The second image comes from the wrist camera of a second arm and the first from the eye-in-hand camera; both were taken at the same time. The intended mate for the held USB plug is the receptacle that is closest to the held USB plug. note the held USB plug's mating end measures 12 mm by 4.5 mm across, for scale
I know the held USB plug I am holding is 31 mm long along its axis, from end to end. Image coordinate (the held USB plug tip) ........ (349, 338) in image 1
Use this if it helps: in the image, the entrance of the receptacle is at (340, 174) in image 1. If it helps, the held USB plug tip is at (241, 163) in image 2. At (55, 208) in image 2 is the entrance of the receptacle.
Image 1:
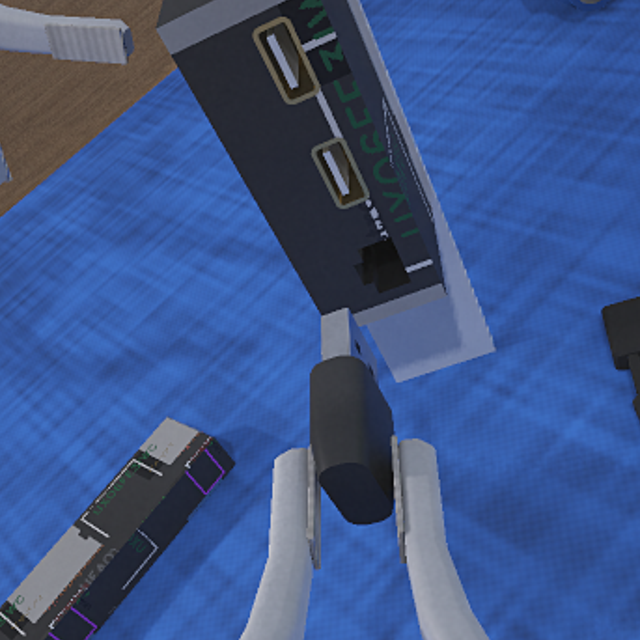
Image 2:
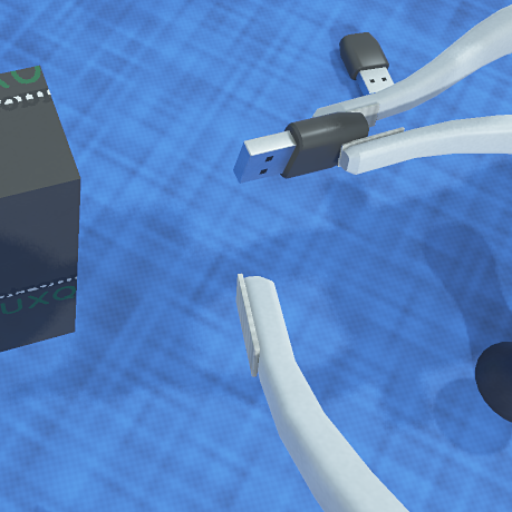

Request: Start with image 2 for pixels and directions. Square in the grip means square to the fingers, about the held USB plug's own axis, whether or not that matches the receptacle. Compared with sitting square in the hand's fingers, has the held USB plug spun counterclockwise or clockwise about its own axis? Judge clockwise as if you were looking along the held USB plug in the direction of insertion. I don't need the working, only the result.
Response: counterclockwise
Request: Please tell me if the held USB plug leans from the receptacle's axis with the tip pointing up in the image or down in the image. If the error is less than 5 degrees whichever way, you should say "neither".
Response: neither
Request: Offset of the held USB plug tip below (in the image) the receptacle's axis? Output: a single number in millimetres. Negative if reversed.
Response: 0
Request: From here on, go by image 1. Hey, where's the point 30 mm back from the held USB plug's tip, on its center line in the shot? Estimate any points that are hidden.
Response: (356, 491)
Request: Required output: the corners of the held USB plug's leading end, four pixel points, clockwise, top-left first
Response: (320, 315), (347, 305), (377, 360), (351, 369)
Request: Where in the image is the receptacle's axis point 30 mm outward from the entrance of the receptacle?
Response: (346, 271)
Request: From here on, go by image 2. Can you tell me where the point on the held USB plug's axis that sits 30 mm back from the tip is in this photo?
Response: (352, 136)
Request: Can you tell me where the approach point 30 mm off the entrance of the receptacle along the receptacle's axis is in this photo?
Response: (176, 179)
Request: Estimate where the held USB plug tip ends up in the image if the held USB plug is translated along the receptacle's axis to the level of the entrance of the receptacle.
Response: (55, 208)
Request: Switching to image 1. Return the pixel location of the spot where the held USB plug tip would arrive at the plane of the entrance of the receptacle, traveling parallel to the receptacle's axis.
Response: (340, 173)
